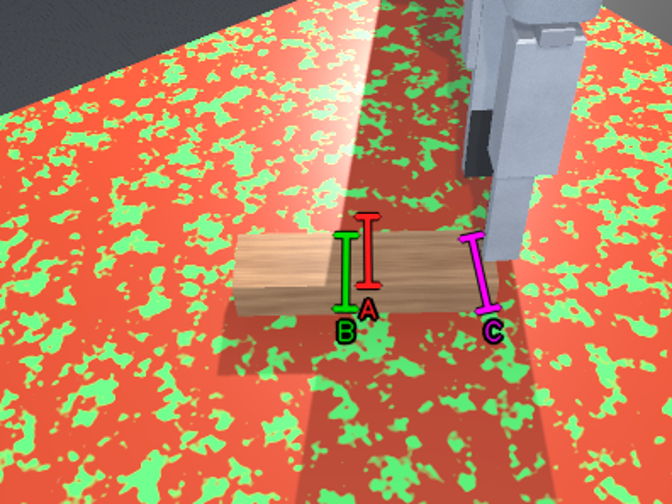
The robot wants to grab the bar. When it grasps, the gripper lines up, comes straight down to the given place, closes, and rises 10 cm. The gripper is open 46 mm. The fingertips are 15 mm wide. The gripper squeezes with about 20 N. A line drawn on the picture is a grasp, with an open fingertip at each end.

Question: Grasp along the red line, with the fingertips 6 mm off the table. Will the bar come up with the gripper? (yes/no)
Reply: no
